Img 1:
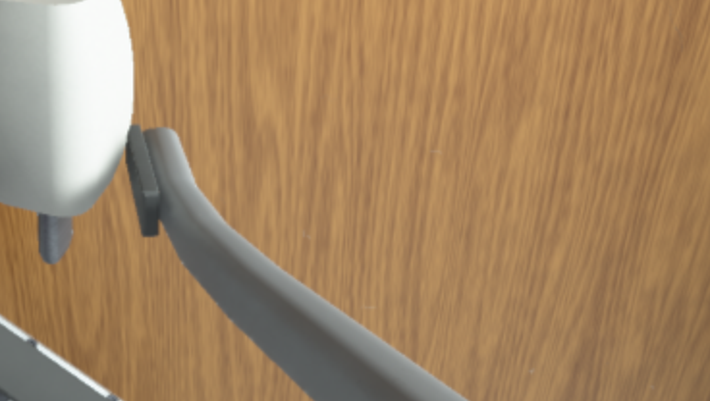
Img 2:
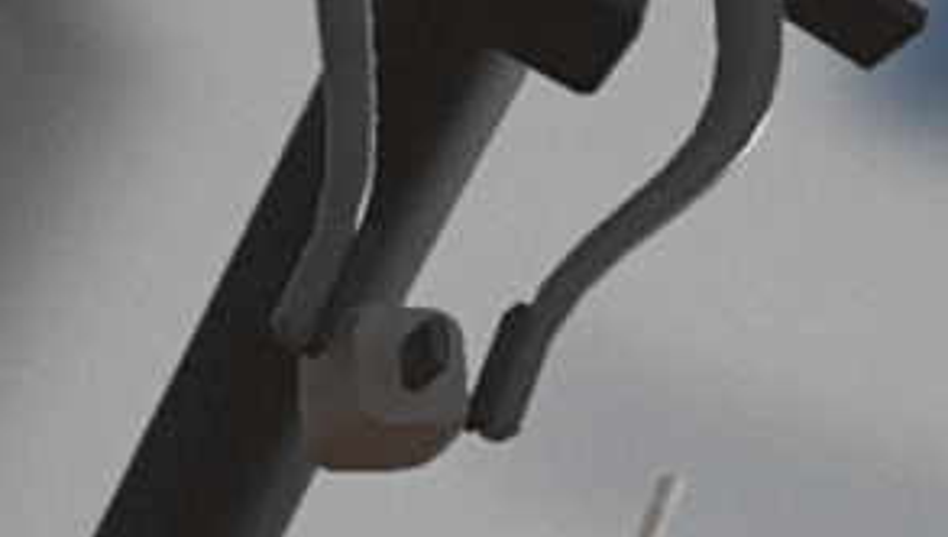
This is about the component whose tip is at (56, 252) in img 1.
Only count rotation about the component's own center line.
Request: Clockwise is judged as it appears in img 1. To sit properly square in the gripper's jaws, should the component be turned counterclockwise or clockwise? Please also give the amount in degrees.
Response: counterclockwise, 26°
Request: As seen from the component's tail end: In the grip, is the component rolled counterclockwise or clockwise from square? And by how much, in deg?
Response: clockwise, 26°
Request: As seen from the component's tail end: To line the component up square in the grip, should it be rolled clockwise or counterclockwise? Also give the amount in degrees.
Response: counterclockwise, 26°
